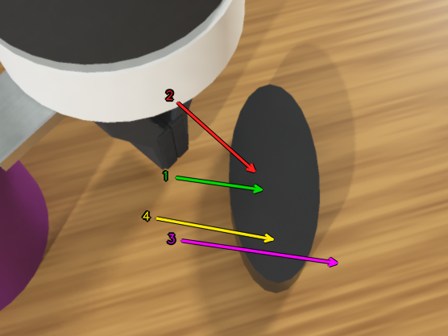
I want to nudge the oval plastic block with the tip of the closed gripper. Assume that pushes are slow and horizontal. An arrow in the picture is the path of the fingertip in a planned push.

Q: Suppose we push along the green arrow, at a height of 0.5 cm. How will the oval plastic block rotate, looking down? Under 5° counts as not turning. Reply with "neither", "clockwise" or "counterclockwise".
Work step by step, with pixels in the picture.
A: The push goes from (176, 177) to (261, 189).
In the picture, it goes mostly right.
The center of mass is at (273, 186). Projected to the push's height, it's at (272, 190).
The push's line passes through the center of mass.
Pushing right, through the center of mass, slides it with almost no turn.
Answer: neither
